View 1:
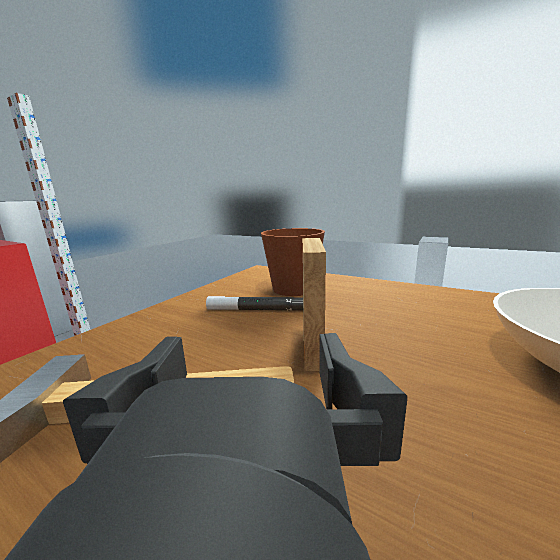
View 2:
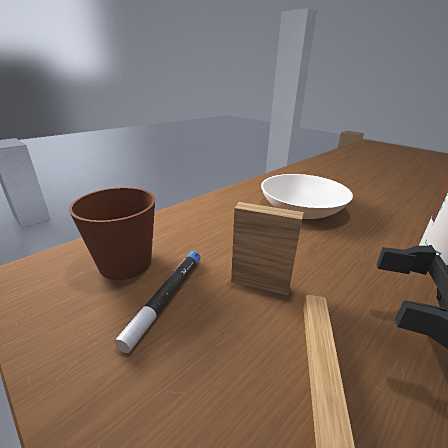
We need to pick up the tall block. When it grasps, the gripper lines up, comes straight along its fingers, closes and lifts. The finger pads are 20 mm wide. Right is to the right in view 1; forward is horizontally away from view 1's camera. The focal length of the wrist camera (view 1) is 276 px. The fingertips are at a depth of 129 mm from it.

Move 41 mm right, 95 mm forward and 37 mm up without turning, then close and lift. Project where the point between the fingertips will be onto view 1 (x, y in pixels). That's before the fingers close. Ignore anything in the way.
(314, 240)

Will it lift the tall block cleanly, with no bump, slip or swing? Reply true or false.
true

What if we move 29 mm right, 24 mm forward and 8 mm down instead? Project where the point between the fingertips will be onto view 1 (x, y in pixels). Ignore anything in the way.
(309, 341)
